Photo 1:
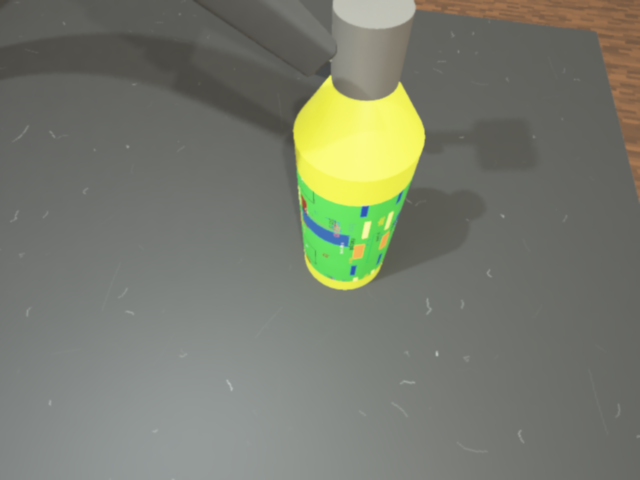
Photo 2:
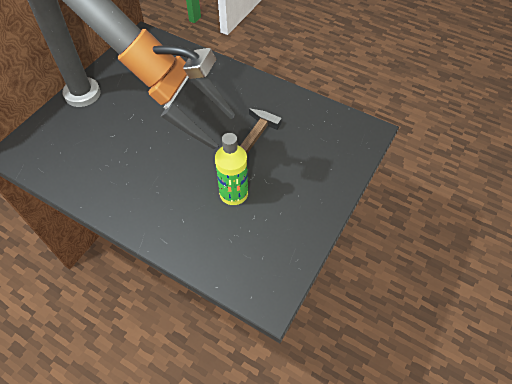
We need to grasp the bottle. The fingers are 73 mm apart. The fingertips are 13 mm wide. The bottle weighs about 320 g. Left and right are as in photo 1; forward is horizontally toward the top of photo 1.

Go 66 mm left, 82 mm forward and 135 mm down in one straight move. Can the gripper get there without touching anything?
Yes
